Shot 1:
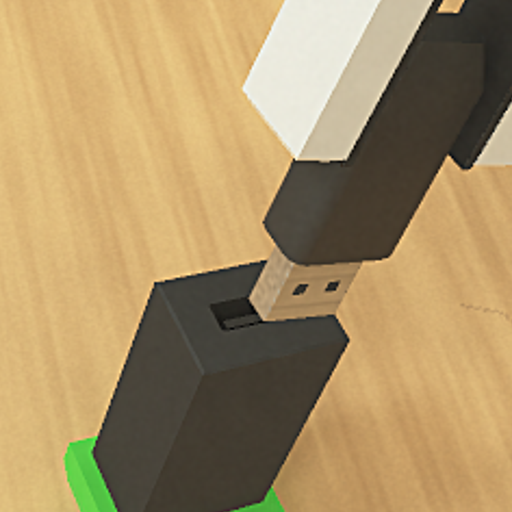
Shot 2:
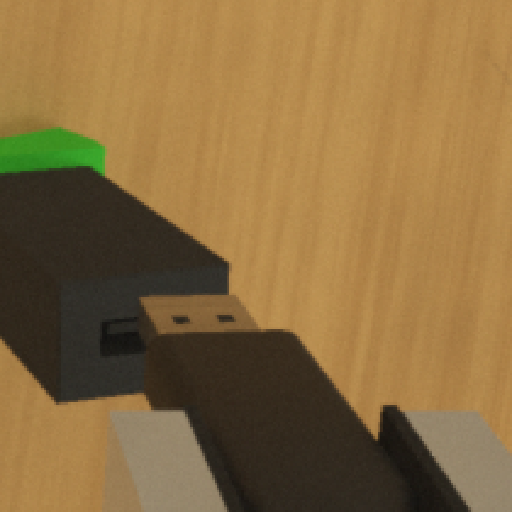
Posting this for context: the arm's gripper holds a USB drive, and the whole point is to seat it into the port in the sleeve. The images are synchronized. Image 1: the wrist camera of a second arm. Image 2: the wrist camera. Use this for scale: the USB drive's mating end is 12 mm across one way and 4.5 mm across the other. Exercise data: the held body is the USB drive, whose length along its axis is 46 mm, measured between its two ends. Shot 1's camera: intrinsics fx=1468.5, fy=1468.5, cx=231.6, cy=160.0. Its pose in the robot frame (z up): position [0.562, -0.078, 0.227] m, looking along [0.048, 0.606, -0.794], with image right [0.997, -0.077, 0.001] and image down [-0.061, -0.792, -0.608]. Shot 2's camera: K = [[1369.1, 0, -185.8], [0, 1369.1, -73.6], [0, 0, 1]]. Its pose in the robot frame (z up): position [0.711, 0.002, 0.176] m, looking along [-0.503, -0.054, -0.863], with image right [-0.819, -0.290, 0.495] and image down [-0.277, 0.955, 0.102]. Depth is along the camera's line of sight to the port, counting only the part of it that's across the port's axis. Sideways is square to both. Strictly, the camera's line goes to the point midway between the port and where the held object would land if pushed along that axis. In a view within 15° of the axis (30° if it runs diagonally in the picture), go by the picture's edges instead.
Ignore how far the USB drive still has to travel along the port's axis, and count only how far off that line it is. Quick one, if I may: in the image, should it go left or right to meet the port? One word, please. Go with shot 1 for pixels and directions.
left

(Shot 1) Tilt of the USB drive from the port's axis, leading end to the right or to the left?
left

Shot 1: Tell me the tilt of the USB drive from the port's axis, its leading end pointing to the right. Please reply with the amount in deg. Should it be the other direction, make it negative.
-2

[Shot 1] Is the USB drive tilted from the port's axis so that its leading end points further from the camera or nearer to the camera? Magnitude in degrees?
11° nearer

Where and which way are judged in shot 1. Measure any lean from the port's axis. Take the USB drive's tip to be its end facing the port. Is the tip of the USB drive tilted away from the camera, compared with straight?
No

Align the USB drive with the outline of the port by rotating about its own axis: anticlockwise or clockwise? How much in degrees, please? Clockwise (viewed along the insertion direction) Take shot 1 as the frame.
0°

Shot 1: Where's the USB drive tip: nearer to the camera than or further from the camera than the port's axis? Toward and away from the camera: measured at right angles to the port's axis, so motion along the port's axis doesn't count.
nearer

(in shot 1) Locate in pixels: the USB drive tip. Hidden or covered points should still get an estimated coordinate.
[291, 307]

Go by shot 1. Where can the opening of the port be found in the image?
[253, 309]

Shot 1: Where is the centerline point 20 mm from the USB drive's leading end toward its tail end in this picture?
[351, 193]

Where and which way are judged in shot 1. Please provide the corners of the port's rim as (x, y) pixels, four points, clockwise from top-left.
[208, 304], [283, 288], [298, 314], [222, 331]

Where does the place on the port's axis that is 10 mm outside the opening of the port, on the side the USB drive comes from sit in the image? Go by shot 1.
[274, 264]

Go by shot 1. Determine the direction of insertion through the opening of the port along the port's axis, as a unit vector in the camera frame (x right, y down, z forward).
[-0.27, 0.68, 0.68]

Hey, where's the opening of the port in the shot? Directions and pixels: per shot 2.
[145, 334]

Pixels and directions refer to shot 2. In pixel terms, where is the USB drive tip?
[186, 311]

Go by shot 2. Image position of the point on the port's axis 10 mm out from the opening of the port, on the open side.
[183, 368]

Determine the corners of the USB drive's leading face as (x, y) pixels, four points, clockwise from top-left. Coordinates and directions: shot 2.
[138, 296], [236, 293], [233, 327], [136, 329]

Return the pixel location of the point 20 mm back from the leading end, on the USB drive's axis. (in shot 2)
[246, 407]

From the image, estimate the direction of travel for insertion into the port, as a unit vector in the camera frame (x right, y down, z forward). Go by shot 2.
[-0.22, -0.12, 0.97]

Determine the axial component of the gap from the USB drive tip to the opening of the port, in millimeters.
9.4

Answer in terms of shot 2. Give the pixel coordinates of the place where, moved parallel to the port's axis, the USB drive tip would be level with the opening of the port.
[150, 282]

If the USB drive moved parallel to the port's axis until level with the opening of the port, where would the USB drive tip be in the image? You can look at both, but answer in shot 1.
[271, 349]
